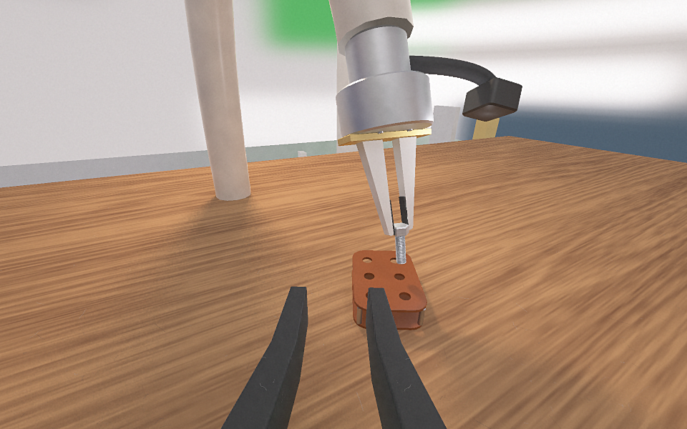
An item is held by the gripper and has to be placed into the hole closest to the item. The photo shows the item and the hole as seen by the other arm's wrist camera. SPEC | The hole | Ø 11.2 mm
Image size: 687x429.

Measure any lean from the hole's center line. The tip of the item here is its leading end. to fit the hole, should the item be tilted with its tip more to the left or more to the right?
left
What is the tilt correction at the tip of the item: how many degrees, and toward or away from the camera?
8° away from the camera
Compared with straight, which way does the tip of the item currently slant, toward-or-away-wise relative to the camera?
Toward the camera
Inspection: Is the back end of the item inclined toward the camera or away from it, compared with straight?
The back end is inclined 8° away from the camera.
